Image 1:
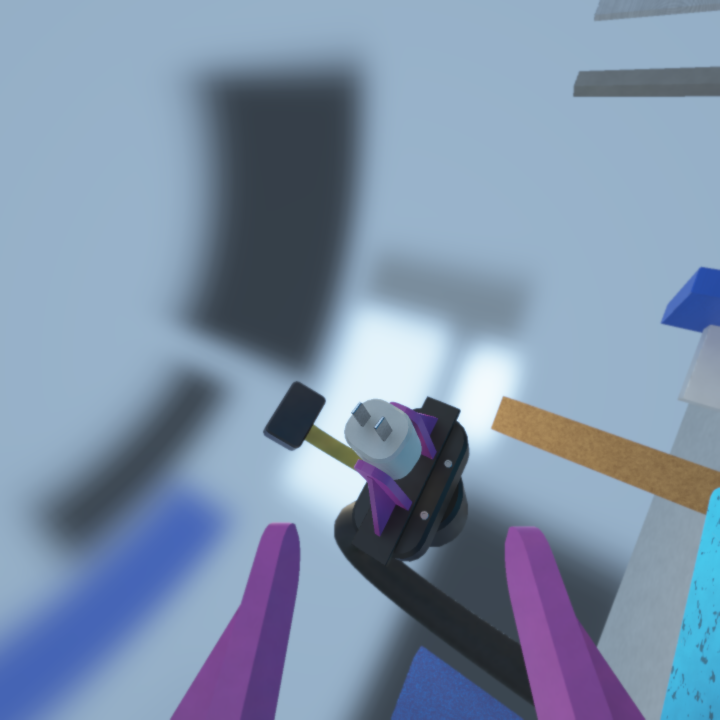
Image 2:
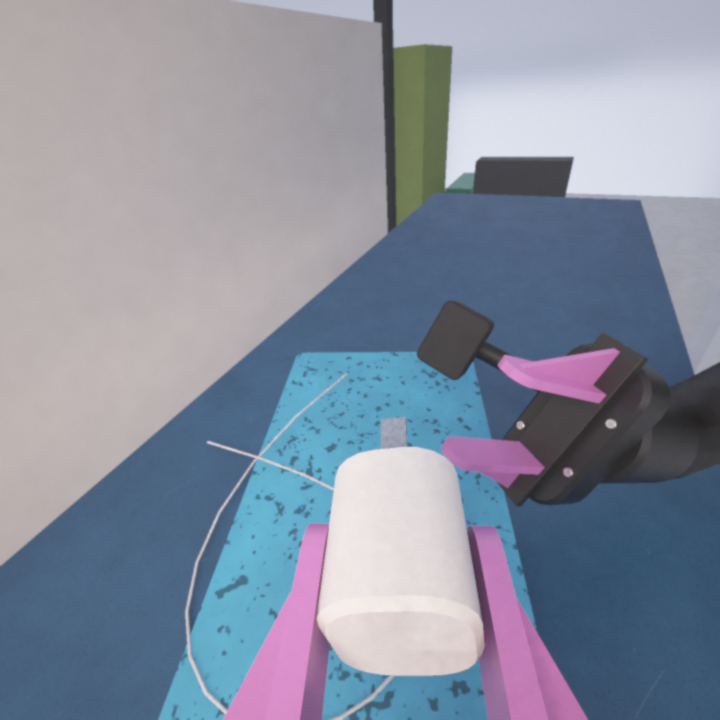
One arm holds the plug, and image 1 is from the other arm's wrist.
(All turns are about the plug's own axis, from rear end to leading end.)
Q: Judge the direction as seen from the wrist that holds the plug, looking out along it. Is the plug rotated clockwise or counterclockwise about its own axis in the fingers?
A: Counterclockwise

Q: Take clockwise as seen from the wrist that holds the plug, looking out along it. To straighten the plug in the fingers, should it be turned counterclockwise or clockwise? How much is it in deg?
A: 8° clockwise
